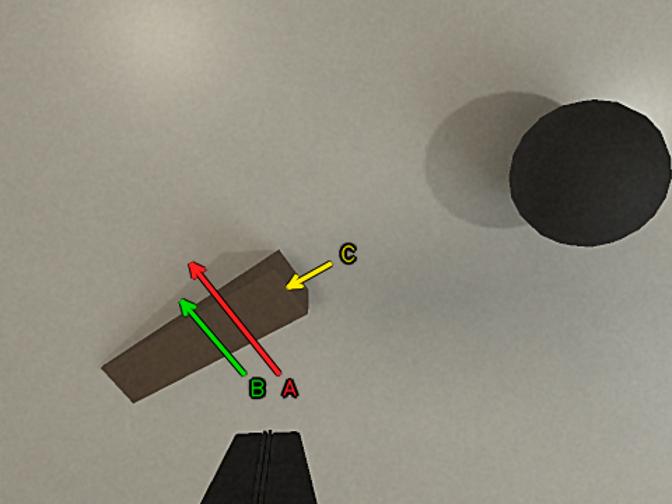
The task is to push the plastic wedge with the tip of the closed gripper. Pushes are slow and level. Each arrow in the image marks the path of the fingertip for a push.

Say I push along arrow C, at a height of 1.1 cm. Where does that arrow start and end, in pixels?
From (330, 263) to (289, 286)

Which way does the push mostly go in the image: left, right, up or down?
left

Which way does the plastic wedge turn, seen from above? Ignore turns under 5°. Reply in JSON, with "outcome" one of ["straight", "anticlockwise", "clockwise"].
{"outcome": "straight"}
